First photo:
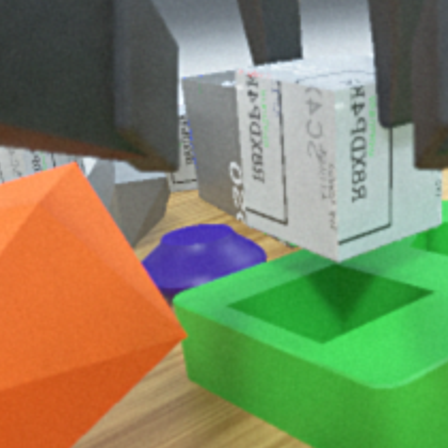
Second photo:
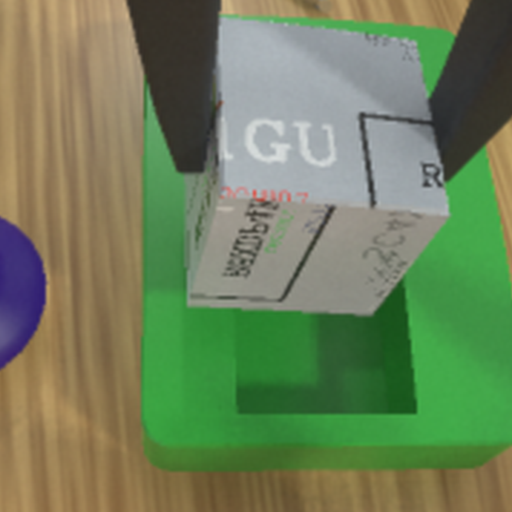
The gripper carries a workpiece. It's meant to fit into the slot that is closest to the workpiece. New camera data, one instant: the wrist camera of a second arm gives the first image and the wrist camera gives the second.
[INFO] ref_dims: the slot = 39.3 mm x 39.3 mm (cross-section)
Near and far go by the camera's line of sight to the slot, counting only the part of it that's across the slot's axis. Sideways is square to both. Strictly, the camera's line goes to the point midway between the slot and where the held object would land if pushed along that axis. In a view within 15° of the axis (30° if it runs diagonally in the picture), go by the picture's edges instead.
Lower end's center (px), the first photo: [343, 226]
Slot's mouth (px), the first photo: [329, 298]
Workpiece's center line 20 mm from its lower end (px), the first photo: [341, 155]
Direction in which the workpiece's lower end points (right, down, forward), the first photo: [0.03, 0.90, 0.43]
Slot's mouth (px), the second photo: [323, 327]
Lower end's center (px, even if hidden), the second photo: [275, 228]
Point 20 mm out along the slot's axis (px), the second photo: [341, 289]
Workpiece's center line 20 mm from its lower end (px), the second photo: [297, 178]
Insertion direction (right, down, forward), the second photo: [0.00, 0.28, 0.96]
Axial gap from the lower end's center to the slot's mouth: 13.3 mm
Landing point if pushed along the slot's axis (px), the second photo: [267, 257]
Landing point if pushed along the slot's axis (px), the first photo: [347, 271]
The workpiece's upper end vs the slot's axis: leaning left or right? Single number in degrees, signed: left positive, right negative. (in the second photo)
-5
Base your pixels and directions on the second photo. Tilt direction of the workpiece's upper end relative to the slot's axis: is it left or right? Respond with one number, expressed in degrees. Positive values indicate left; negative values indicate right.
-5
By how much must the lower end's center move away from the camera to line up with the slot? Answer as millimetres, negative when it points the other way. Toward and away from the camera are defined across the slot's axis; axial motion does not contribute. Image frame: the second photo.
-11.5
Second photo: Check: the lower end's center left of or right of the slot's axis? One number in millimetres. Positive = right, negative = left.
-16.9
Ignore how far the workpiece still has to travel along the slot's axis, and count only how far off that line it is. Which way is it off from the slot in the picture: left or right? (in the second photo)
Left
